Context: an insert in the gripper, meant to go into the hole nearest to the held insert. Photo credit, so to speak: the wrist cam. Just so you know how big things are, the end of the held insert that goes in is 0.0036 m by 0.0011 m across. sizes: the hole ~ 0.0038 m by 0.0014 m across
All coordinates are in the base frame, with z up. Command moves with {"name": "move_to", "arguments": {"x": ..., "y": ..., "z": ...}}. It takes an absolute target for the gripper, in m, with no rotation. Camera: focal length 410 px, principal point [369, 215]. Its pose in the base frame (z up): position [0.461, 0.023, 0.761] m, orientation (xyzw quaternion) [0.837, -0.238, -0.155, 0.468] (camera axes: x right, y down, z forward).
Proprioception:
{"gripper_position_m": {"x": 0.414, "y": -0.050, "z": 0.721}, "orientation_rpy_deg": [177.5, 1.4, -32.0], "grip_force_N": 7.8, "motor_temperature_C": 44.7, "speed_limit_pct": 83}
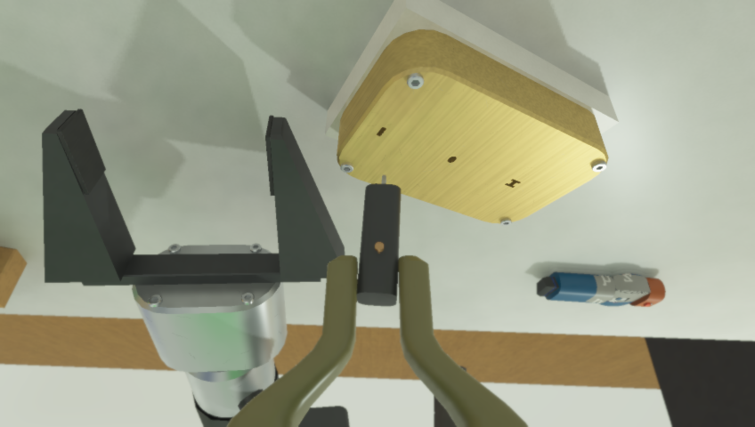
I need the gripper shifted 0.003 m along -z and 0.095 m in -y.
{"name": "move_to", "arguments": {"x": 0.414, "y": -0.145, "z": 0.718}}
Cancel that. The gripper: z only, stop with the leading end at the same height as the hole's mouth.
{"name": "move_to", "arguments": {"x": 0.414, "y": -0.050, "z": 0.704}}
